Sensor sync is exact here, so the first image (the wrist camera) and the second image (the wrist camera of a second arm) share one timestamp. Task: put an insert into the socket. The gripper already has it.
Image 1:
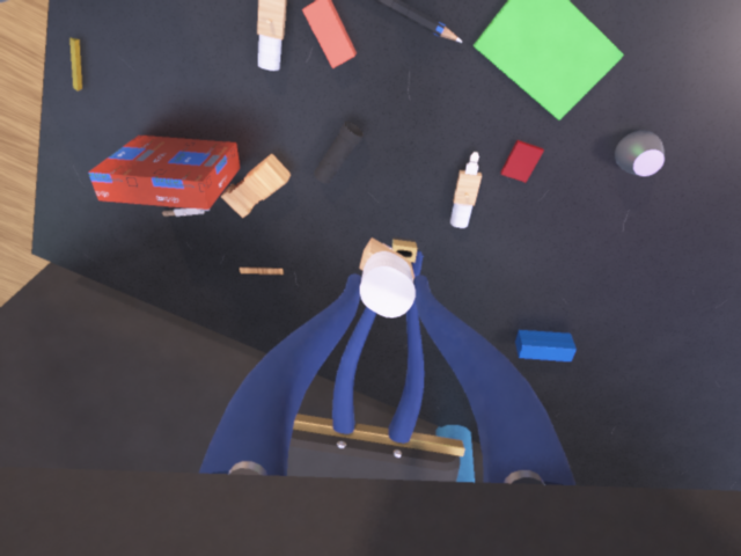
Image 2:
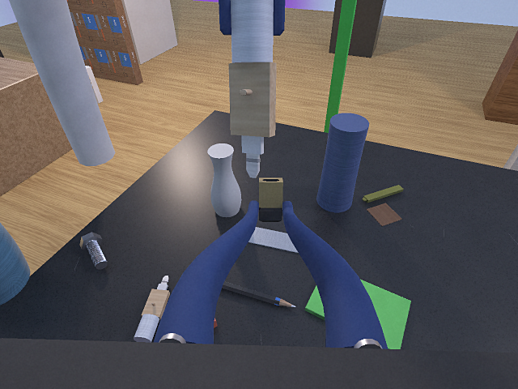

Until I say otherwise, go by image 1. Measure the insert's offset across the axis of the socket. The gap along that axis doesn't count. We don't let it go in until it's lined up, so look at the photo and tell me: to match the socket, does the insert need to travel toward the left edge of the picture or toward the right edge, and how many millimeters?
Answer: Toward the right edge, 9 mm

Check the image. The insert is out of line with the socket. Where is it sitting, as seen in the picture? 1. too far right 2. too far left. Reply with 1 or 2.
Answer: 2

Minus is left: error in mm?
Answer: -9 mm

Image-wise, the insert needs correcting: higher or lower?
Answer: Lower

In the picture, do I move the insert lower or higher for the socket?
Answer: Move it lower in the picture.

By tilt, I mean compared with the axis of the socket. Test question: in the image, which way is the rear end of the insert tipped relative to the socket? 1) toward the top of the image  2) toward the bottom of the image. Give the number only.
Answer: 1

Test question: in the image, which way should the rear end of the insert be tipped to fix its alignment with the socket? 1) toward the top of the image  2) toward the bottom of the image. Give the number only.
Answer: 2

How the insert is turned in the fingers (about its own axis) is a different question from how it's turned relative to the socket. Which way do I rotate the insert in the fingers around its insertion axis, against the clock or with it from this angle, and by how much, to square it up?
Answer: Against the clock, 30.7°

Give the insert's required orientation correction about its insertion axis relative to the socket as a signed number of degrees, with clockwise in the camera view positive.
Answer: -23.2°

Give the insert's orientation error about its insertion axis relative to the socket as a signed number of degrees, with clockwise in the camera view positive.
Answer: 23.2°

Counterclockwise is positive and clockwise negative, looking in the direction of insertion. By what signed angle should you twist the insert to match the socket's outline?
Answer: +23.2°
